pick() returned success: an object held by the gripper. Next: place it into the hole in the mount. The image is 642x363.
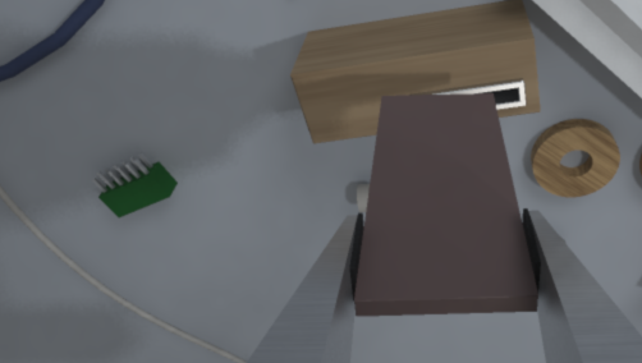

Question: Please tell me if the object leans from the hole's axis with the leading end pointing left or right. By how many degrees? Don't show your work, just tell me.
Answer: Left, 1°

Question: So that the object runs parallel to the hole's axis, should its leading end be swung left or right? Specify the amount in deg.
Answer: Right, 1°

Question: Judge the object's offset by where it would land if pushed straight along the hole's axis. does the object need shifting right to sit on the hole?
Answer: yes

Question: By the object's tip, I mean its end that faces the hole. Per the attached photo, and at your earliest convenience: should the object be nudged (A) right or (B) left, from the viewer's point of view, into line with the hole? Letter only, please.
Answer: A

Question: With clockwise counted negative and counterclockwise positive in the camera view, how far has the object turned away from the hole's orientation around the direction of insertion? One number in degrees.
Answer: -8°

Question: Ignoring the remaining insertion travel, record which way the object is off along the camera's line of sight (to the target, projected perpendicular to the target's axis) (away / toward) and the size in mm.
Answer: Toward, 14 mm

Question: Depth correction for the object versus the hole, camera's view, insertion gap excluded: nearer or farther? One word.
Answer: farther

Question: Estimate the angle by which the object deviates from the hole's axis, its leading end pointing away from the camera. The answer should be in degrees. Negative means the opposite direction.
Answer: 4

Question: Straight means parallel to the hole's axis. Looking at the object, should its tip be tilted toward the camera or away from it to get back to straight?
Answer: toward

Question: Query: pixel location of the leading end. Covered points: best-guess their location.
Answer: (437, 100)

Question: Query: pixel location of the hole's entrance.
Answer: (468, 102)

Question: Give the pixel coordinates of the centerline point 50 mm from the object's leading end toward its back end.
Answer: (441, 183)

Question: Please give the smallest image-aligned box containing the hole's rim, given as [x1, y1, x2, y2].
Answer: [416, 87, 520, 115]

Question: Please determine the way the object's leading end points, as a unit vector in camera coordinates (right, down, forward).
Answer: [-0.02, -0.50, 0.87]

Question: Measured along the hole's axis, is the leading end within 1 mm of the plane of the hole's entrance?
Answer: No

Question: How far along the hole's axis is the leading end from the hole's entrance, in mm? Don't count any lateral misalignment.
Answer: 22 mm

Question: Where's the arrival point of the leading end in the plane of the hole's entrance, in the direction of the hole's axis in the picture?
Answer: (437, 69)

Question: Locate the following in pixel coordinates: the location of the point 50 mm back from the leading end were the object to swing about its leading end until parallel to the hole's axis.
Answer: (438, 194)
